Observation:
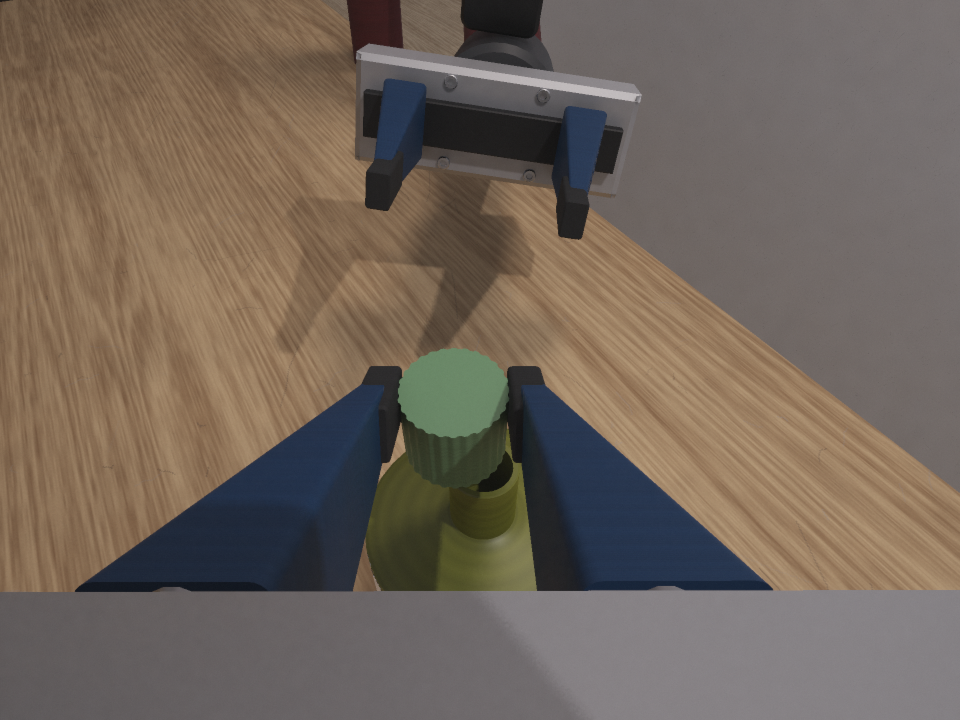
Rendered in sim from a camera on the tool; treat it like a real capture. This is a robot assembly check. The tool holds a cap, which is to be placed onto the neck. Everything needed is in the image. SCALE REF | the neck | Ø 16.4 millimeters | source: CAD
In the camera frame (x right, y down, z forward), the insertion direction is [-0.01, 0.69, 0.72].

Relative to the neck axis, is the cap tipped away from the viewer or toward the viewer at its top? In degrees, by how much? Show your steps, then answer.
If it were straight, the cap would be seen about 36° from end-on
It's seen about 32° from end-on
Its top leans 36 - 32 = 4° toward the viewer, so its bottom points away from the viewer
Answer: 4° toward

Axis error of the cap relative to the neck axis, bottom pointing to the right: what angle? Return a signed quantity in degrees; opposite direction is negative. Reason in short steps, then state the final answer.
Bottom at (455, 443)
10 mm back along its center line: (454, 416)
If it were straight, that would be at (454, 413)
The difference has a component of 0.0 px to the left
At about 5.03 px/mm, that's 0.0 / 5.03 = 0.0 mm
Its top leans asin(0.0 / 10) = 0° that way
Answer: 0

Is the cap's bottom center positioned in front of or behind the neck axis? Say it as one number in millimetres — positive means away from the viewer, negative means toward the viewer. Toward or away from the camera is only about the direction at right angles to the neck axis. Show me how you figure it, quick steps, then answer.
Bottom at (455, 443), neck at (483, 466)
Gap along the axis ≈ 12.8 mm
Pushed straight on, it lands at (456, 477)
Its miss has a component of 10.3 px toward the viewer
Scale that way ≈ 3.73 px/mm
Offset = 10.3 / 3.73 = 2.8 mm
Answer: -2.8

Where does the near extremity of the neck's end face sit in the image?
(484, 497)

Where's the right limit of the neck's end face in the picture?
(519, 466)

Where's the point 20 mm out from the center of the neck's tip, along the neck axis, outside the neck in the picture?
(485, 411)

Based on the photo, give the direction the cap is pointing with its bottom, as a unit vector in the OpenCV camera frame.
[-0.01, 0.64, 0.77]
